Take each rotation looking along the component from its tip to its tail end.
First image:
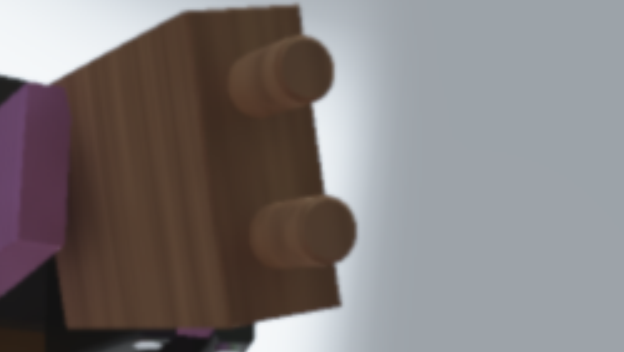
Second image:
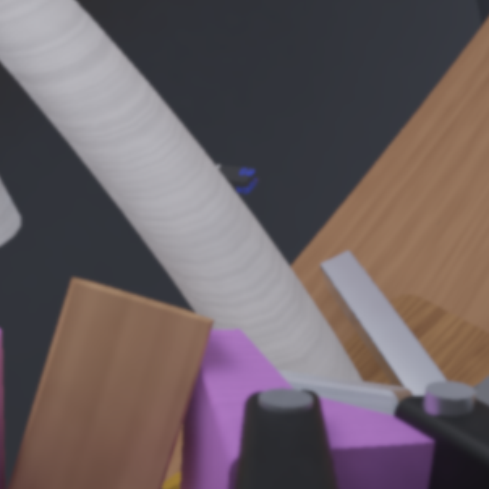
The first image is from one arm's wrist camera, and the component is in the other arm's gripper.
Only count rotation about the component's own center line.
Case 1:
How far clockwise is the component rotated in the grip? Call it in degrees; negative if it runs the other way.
-16
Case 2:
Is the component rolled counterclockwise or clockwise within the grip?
Counterclockwise
